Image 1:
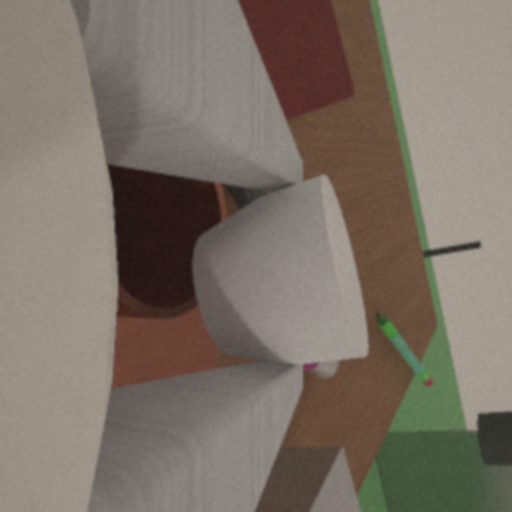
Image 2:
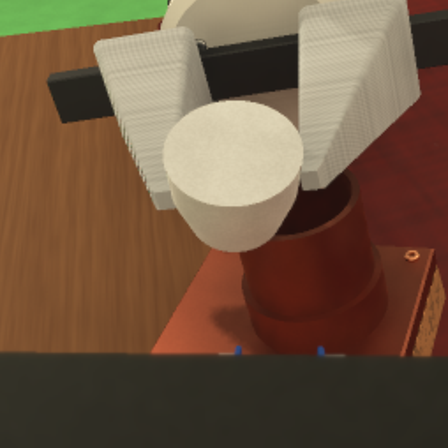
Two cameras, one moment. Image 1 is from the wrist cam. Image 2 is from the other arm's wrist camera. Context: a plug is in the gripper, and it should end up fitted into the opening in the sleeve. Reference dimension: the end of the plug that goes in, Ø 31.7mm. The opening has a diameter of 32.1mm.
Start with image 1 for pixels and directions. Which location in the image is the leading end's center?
[221, 293]

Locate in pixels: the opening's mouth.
[167, 218]

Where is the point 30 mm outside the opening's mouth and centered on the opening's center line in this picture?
[318, 209]

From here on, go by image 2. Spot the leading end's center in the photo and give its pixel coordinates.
[235, 213]

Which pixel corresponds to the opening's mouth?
[293, 197]

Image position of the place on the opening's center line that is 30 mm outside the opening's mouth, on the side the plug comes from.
[269, 101]

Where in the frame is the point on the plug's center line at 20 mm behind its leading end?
[233, 163]

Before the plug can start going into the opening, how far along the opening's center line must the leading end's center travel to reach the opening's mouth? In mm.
4.3 mm

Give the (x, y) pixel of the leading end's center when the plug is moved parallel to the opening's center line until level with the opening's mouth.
[239, 226]

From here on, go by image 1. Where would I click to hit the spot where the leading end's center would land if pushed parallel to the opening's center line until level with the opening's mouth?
[203, 293]

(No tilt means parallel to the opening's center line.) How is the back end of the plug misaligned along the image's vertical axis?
Tilted up

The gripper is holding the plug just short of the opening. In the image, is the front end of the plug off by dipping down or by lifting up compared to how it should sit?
down

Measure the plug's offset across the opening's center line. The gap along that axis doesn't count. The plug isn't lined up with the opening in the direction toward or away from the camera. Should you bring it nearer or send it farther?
Nearer

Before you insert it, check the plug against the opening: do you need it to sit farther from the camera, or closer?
Closer

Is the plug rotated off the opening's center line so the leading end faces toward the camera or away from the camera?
toward

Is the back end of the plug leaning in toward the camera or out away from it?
away

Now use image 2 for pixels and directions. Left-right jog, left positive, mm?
-15.7 mm

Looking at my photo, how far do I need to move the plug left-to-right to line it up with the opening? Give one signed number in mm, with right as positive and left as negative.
+15.7 mm
